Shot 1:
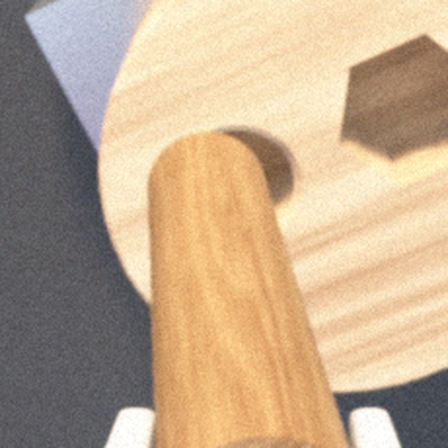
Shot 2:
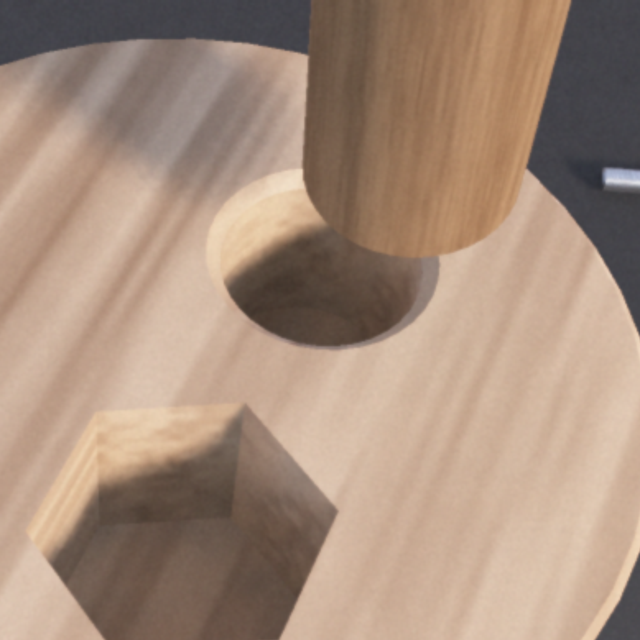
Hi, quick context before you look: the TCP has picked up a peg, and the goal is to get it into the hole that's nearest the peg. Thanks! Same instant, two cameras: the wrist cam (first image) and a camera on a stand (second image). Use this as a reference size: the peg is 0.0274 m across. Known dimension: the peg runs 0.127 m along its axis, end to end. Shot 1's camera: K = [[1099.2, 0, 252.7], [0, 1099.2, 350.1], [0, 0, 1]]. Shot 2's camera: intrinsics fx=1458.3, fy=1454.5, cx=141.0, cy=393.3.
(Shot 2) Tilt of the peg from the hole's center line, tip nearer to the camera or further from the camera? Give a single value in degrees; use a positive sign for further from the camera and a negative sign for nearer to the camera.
5

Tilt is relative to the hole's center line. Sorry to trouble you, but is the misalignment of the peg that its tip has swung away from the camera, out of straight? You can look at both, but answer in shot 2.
Yes

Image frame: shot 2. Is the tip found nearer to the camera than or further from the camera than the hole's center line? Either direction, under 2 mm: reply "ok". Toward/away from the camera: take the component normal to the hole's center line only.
Further

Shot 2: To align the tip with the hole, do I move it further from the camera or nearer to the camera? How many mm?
3 mm nearer

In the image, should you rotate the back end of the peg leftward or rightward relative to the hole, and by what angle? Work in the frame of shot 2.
Rightward, 3°
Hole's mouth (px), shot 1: (238, 187)
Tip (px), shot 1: (206, 189)
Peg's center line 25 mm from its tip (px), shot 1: (213, 229)
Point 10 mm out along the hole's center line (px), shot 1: (238, 201)
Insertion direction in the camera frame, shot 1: [0.00, -0.48, 0.88]
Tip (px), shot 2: (411, 168)
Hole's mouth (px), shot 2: (322, 255)
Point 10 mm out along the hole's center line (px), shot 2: (331, 206)
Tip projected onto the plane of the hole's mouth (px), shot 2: (390, 253)
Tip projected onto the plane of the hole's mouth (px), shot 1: (208, 164)

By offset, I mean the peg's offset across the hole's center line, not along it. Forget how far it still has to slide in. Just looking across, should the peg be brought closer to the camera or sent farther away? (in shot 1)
farther away

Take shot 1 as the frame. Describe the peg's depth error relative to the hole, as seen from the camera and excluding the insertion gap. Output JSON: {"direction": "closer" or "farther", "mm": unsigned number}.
{"direction": "closer", "mm": 5}
